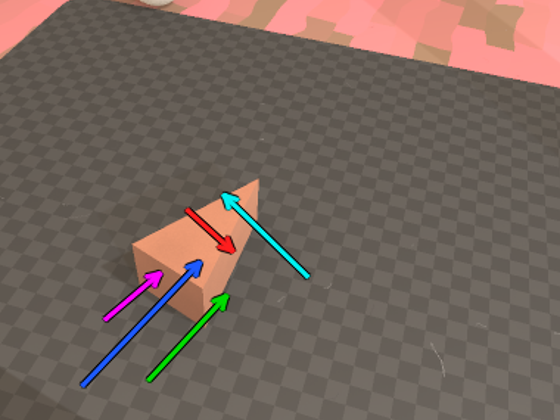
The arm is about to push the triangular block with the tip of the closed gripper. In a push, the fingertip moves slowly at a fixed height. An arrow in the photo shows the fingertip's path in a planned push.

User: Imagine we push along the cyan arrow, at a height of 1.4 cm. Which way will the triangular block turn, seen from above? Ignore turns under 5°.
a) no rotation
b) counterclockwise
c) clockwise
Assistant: b
